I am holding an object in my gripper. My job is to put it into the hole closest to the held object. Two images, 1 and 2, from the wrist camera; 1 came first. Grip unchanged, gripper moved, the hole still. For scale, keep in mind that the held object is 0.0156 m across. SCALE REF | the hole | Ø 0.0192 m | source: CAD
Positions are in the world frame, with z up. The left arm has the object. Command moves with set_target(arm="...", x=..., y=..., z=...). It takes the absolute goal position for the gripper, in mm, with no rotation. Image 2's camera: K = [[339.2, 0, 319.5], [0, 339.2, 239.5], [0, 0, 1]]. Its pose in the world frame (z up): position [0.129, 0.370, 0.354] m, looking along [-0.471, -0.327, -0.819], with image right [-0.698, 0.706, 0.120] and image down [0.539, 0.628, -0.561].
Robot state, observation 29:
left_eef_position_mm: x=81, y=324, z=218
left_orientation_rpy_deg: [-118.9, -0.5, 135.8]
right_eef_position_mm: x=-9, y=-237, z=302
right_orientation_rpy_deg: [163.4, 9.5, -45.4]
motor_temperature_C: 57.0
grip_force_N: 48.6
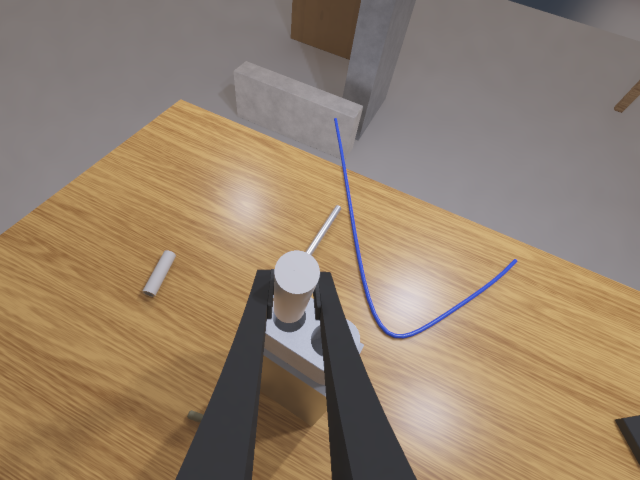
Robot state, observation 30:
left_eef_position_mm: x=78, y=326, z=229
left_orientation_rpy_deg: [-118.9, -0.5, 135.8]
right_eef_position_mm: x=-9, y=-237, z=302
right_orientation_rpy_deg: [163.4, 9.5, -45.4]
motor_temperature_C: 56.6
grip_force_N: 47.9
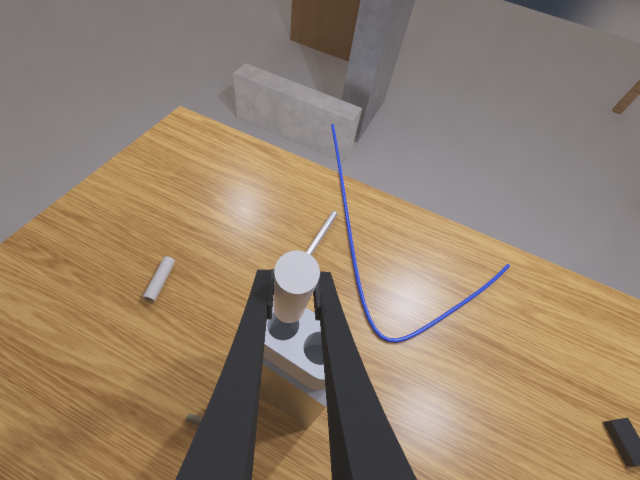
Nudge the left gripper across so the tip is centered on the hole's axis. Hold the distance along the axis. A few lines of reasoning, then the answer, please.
Now at x=78, y=326, z=229
Move by x=-2, y=-5, z=0
x: 78 - 2 = 76
y: 326 - 5 = 321
z: 229 + 0 = 229
So: set_target(arm="left", x=76, y=321, z=229)

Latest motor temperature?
56.6 C

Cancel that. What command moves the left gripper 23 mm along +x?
set_target(arm="left", x=101, y=326, z=229)

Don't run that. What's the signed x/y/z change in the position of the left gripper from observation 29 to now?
x=-3, y=2, z=11
